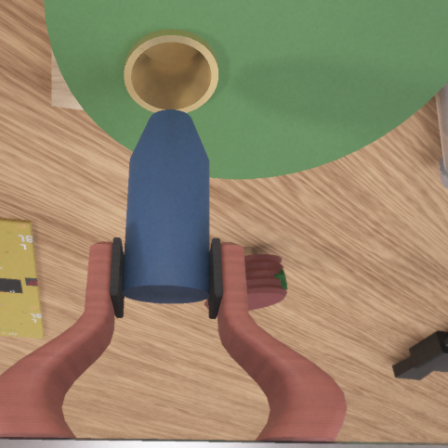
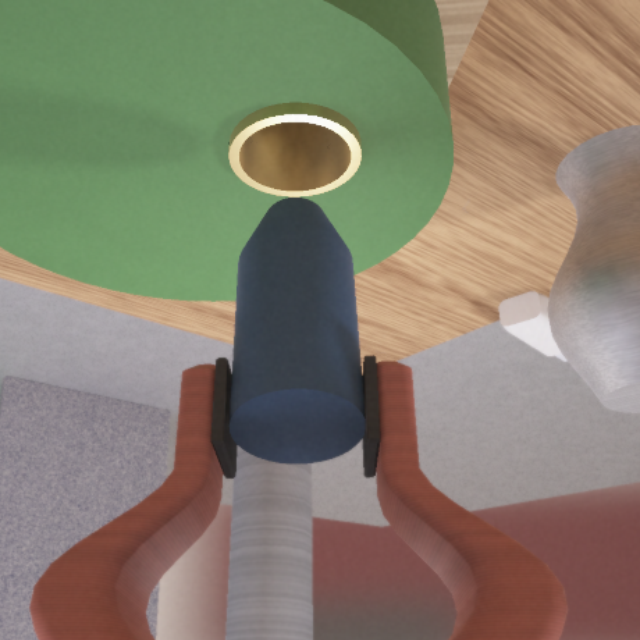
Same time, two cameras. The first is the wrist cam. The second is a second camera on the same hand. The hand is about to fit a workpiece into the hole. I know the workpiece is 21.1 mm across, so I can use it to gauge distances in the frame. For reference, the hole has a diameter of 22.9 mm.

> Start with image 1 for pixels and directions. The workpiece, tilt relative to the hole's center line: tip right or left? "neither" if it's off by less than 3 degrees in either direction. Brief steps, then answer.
Tip at [170, 121]
30 mm back along its center line: [167, 225]
If it were straight, that would be at [170, 207]
The difference has a component of 3.0 px left
At about 4.1 px/mm, that's 3.0 / 4.1 = 0.7 mm
Its tail end leans asin(0.7 / 30) = 1° that way, so its tip points right
Answer: neither
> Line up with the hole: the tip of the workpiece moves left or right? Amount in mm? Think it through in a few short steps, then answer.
Tip at [170, 121], hole at [171, 78]
Gap along the axis ≈ 16.0 mm
Pushed straight in, it lands at [170, 84]
Its miss has a component of 0.4 px left
Scale that way ≈ 3.48 px/mm
Offset = 0.4 / 3.48 = 0.1 mm
Answer: 0.1 mm right
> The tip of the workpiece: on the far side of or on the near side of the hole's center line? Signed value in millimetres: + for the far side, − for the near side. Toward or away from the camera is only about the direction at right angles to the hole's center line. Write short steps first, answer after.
Image 1: tip at [170, 121], hole at [171, 78]
Image 2: tip at [295, 221], hole at [295, 158]
Let g be the gap along the axis, d the offset away from image 1's camera, and s the offset to the right in image 1
s ≈ -0.1 mm
In image 1 it looks 11.2 mm out along the axis: 0.6 g + 0.8 d = 11.2
In image 2 it looks 11.7 mm out along the axis: 0.8 g - 0.6 d + 0.03 s = 11.7
Solving: g = 16.1 mm, d = 1.9 mm
Answer: 1.9
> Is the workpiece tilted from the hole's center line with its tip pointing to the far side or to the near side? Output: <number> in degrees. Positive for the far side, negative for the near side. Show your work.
Tip at [170, 121]
30 mm back along its center line: [167, 225]
If it were straight, that would be at [170, 207]
The difference has a component of 21.8 px to the far side
At about 2.52 px/mm, that's 21.8 / 2.52 = 8.7 mm
Its tail end leans asin(8.7 / 30) = 17° that way, so its tip points to the near side
Answer: -17
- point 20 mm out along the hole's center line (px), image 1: [171, 125]
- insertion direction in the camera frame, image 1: [0.02, -0.82, 0.57]
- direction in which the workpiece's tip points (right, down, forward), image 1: [0.03, -0.95, 0.31]
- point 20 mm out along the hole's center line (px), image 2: [295, 244]
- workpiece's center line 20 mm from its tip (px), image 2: [295, 296]
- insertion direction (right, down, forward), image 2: [0.01, -0.93, 0.36]
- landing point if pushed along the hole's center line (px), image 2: [295, 152]
